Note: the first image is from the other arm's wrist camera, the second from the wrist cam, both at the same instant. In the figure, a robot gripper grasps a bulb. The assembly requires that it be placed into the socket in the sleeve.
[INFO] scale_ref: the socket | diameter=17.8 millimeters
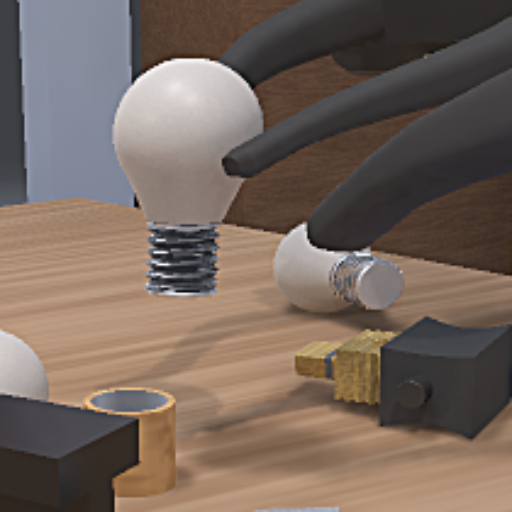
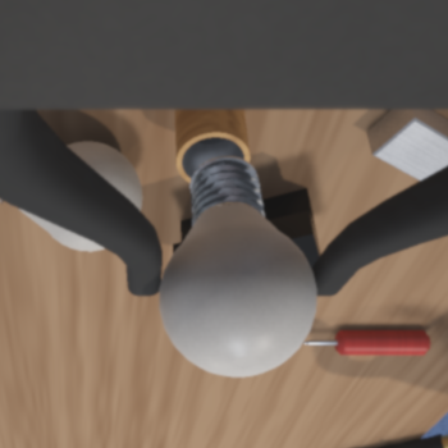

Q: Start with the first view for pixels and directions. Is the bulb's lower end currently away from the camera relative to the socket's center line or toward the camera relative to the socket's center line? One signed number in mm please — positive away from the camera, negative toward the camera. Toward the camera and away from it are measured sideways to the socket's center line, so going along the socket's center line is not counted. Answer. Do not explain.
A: +9
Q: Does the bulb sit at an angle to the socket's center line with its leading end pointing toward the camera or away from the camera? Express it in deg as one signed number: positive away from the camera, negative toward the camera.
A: -2
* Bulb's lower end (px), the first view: (181, 292)
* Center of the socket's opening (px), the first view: (129, 400)
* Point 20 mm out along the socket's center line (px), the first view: (126, 317)
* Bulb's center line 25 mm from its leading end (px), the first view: (185, 185)
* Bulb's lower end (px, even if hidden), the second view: (224, 181)
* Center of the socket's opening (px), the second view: (213, 161)
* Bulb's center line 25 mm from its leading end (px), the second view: (232, 256)
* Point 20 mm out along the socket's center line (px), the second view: (217, 214)
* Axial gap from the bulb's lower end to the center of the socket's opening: 23 mm
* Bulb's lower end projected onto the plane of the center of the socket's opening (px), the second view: (218, 117)
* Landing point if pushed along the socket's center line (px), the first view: (182, 388)
